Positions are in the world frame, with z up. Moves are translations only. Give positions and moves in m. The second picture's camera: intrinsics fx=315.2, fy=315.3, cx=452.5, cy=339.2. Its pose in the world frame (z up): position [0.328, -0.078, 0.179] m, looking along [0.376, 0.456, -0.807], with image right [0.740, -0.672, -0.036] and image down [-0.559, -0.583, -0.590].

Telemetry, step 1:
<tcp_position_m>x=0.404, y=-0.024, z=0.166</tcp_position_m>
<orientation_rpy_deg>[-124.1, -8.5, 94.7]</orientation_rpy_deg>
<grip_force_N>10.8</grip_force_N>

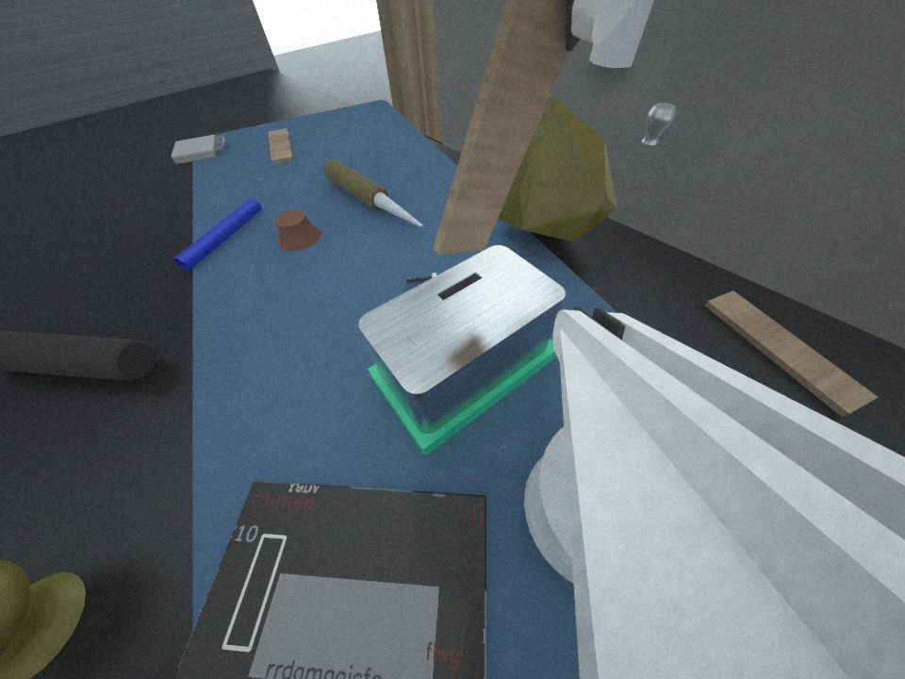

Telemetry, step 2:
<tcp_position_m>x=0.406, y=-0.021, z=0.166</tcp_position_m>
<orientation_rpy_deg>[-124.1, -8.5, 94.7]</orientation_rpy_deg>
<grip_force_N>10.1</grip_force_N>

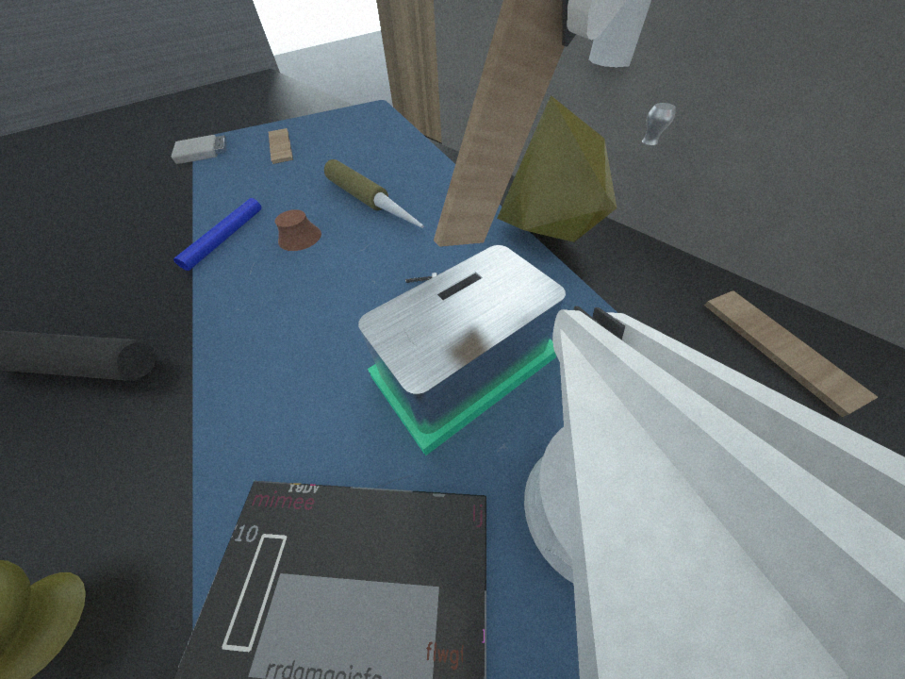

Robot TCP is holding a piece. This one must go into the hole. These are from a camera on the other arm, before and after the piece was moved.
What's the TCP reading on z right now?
0.166

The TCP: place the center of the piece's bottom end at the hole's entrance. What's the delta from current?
x=0.005, y=0.006, z=-0.027

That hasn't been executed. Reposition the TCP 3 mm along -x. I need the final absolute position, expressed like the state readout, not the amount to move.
x=0.403, y=-0.021, z=0.166

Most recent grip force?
10.1 N
